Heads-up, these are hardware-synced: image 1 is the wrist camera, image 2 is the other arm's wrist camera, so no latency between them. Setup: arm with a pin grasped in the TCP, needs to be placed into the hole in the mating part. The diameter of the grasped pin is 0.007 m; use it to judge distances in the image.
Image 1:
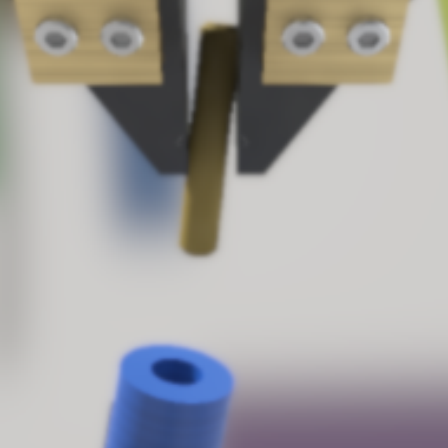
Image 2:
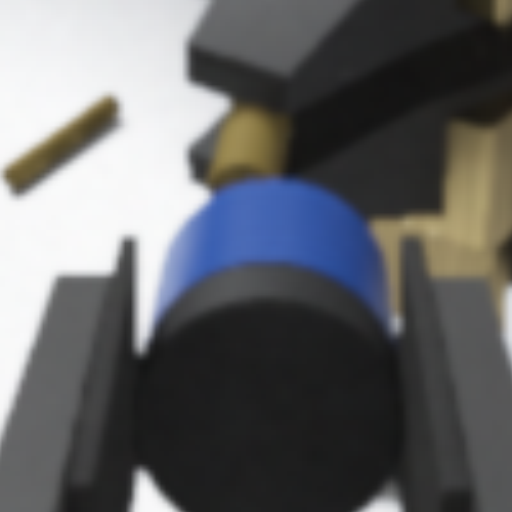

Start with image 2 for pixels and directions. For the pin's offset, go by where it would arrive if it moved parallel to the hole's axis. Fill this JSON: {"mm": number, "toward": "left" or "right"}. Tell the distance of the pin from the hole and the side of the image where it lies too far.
{"mm": 3.5, "toward": "left"}
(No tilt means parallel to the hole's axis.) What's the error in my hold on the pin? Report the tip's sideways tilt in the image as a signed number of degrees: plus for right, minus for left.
-2.8°
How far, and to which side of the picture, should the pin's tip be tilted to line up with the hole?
2.8° to the right
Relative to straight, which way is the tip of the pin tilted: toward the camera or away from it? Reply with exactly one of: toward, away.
away
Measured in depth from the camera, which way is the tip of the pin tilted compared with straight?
Away from the camera
